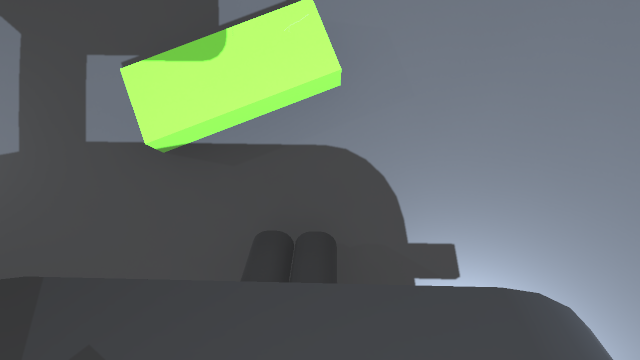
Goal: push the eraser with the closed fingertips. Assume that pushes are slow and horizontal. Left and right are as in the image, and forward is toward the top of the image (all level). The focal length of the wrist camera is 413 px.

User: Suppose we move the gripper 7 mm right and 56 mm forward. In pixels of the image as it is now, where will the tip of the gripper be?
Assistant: (317, 58)

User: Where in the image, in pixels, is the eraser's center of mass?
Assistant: (235, 77)

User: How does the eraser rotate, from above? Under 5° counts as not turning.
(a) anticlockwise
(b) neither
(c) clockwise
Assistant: a
